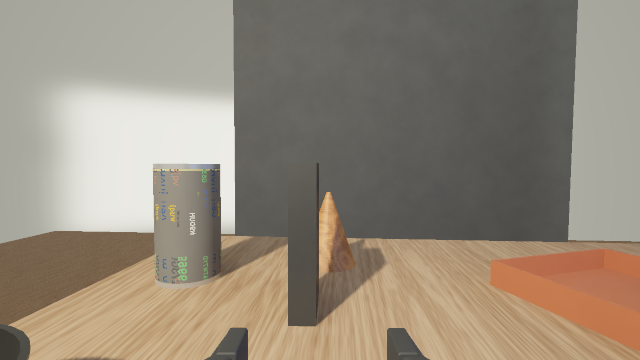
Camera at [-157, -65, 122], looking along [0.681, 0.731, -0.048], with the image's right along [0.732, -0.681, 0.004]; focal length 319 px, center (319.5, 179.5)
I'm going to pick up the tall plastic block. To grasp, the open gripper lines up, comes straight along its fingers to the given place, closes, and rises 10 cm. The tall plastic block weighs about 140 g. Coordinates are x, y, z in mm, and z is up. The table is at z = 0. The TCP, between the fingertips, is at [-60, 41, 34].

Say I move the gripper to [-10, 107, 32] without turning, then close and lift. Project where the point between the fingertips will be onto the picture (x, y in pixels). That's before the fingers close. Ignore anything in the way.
[306, 288]

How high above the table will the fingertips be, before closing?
32 mm

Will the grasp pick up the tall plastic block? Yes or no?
No

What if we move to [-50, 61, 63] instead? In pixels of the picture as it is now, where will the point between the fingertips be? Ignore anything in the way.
[305, 276]

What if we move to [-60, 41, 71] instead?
[317, 276]

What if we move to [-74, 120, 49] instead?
[212, 282]

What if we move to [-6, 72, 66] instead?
[347, 251]
